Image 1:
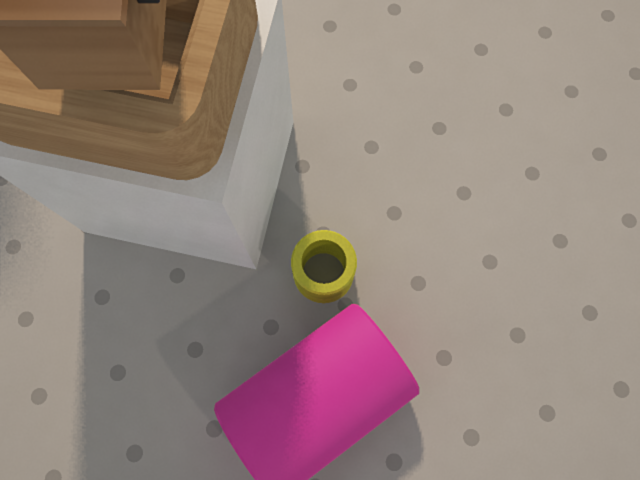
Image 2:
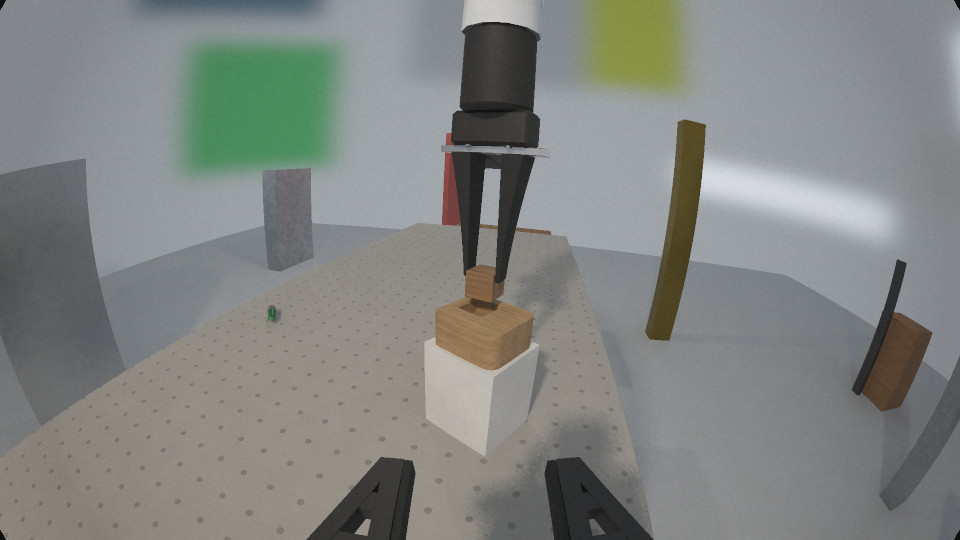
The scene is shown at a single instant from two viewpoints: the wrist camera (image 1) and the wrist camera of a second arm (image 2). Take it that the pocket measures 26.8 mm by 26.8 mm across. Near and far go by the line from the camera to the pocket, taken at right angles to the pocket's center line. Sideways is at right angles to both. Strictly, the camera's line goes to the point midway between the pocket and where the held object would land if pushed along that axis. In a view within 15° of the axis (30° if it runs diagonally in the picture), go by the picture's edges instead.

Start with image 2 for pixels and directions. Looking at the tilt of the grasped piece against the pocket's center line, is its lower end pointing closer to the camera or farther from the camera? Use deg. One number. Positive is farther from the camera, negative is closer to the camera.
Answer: -1

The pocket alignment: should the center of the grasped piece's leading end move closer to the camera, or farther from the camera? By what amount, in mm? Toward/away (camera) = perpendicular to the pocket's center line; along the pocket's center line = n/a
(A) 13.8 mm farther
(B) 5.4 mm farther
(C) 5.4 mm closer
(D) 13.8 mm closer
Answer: C

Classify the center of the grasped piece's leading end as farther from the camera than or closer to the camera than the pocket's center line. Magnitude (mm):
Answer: farther, 5.4 mm

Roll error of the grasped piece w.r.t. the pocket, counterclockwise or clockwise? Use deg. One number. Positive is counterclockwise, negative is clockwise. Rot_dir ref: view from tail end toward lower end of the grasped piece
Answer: 12

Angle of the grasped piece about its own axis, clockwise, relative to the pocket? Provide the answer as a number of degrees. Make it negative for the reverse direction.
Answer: -12
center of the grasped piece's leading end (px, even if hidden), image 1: (106, 37)
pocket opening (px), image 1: (126, 31)
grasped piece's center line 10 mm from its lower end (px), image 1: (88, 8)
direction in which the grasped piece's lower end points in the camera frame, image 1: [0.00, 0.23, 0.97]
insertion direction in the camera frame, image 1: [0.00, 0.25, 0.97]
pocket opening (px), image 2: (478, 306)
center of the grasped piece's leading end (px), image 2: (484, 295)
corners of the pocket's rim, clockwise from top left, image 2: (456, 305), (476, 298), (500, 306), (481, 315)
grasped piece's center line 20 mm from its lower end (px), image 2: (485, 273)
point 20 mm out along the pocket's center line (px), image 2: (480, 284)
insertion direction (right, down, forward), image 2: [-0.06, 0.96, 0.29]
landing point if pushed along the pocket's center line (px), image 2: (483, 304)
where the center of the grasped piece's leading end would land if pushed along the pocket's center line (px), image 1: (117, 57)
